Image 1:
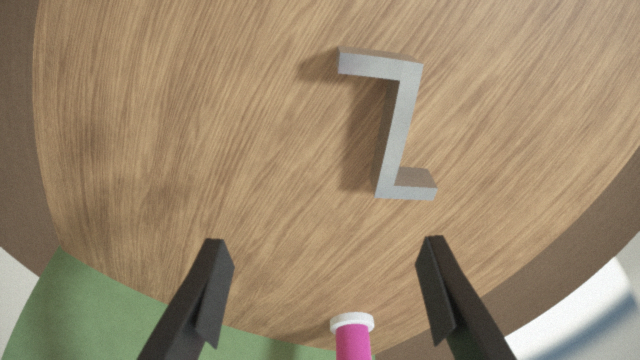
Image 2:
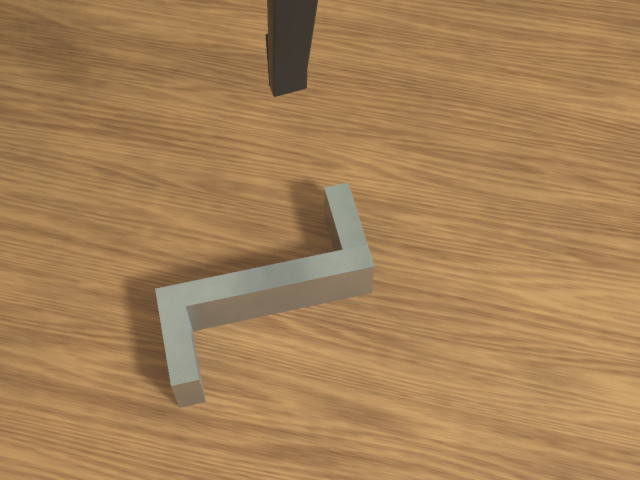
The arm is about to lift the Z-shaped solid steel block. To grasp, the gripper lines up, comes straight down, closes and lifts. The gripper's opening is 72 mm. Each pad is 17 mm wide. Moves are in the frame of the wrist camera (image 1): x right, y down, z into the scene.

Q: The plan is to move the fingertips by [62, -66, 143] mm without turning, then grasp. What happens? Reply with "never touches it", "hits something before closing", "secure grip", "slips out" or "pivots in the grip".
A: secure grip

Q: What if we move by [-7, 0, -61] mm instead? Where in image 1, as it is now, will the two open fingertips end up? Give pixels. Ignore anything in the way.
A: [110, 323] and [495, 332]

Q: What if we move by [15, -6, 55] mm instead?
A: [285, 218] and [410, 215]
